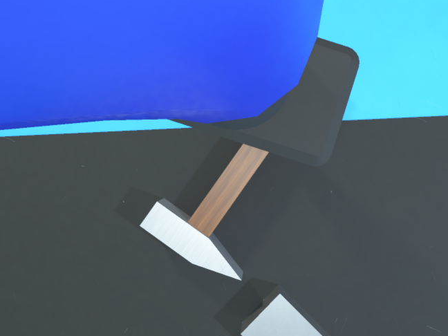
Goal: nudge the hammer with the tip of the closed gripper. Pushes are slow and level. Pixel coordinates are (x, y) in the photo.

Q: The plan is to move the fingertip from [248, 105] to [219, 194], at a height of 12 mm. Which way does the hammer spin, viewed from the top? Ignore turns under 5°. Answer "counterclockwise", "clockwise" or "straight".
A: clockwise
